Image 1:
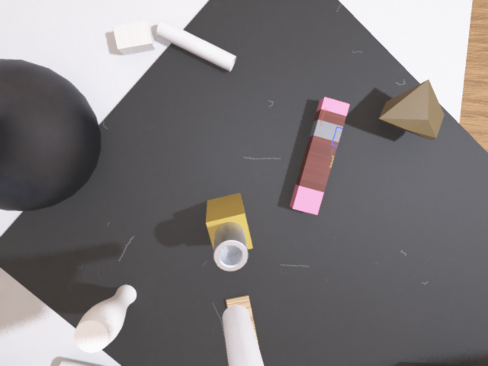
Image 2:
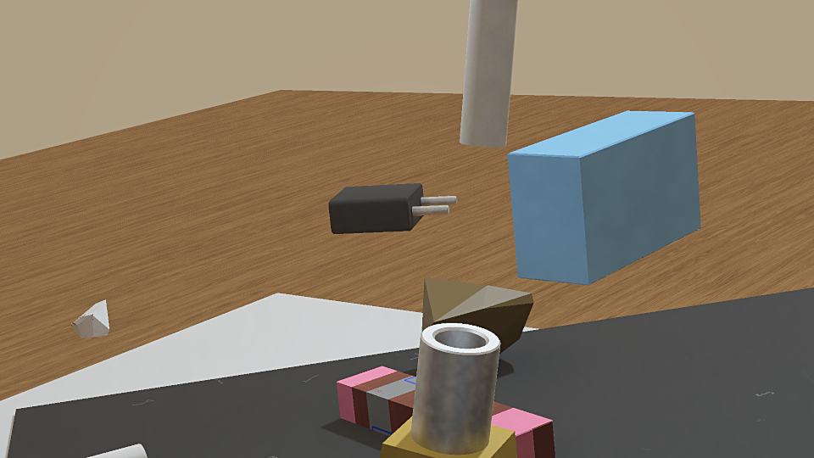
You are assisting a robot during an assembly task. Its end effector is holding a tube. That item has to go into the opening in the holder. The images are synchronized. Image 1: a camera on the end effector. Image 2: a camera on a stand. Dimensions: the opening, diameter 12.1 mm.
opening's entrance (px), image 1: [231, 256]
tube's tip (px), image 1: [235, 317]
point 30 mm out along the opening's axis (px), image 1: [233, 290]
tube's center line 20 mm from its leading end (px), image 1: [243, 355]
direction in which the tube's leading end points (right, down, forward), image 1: [-0.16, -0.19, 0.97]
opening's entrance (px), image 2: [460, 337]
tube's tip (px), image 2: [482, 143]
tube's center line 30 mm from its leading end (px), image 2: [493, 9]
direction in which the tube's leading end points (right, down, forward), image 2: [-0.07, 0.98, 0.19]
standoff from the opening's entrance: 0.0469 m
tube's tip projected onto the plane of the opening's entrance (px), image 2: [461, 337]
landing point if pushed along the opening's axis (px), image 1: [231, 256]
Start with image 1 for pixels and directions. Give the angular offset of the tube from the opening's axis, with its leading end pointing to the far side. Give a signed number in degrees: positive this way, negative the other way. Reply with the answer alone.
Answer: 5
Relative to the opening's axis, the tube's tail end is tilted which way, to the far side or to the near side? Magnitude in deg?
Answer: near side, 5 degrees
